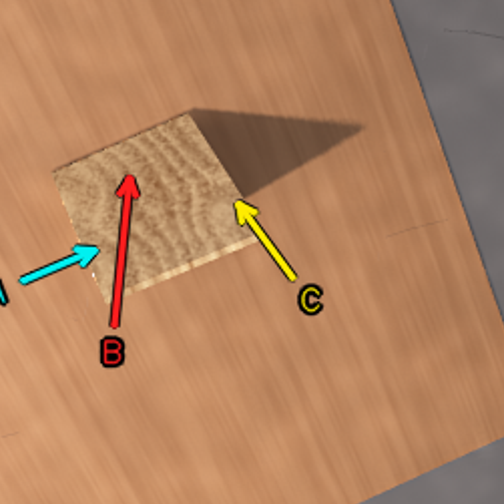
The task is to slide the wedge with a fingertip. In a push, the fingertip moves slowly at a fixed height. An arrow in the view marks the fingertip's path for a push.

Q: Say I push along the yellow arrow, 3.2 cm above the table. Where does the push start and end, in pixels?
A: From (292, 277) to (238, 204)

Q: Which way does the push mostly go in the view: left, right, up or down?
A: up

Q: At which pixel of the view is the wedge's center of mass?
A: (151, 214)

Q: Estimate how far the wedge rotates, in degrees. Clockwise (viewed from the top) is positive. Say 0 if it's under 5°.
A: -40
